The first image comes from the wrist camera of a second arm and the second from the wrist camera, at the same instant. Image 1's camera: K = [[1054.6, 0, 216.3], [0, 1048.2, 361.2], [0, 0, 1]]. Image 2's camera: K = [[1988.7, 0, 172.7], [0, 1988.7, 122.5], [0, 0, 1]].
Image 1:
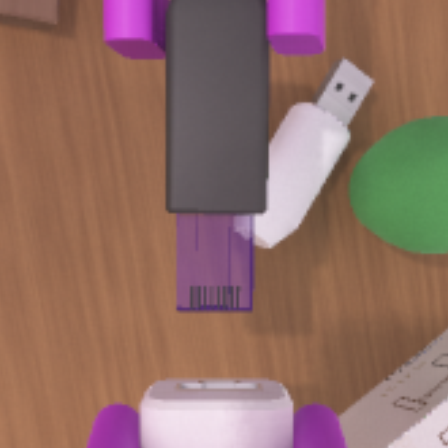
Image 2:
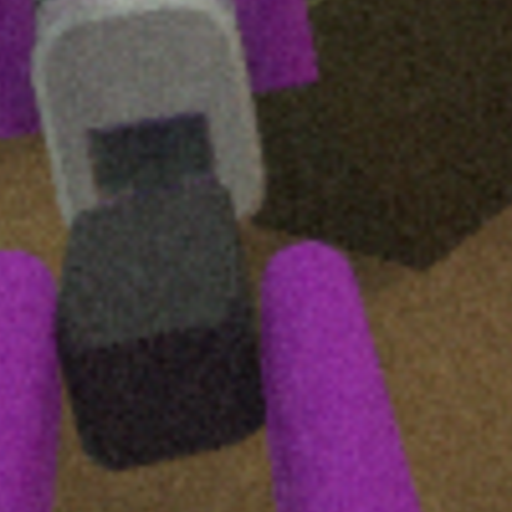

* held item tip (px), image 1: (213, 309)
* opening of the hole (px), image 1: (218, 386)
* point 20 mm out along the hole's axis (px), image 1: (218, 256)
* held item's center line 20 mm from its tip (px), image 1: (215, 179)
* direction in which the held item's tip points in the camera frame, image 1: [-0.01, 0.99, 0.17]
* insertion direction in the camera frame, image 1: [0.00, 0.99, 0.11]
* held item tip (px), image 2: (165, 218)
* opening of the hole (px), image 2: (151, 155)
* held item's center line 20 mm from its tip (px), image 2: (163, 279)
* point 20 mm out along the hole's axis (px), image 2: (152, 218)
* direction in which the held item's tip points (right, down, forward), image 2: [0.01, -0.23, 0.97]
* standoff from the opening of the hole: 11.7 mm
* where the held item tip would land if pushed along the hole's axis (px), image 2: (164, 181)
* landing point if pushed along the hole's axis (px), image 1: (213, 383)
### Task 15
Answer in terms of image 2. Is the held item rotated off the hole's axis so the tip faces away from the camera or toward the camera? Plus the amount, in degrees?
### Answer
away, 3°
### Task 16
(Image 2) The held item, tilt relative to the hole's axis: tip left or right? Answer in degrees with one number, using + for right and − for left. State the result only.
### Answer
1
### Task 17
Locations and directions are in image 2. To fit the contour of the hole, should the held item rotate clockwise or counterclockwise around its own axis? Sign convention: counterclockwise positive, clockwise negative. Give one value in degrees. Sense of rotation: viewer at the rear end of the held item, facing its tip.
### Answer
-3
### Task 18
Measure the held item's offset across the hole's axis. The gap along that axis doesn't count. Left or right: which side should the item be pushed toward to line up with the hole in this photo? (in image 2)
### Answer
left
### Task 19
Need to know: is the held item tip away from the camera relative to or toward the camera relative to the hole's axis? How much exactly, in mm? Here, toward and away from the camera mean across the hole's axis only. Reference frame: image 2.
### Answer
away, 2.9 mm
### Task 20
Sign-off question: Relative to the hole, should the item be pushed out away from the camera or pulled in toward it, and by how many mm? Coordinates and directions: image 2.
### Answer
In toward the camera, 2.9 mm
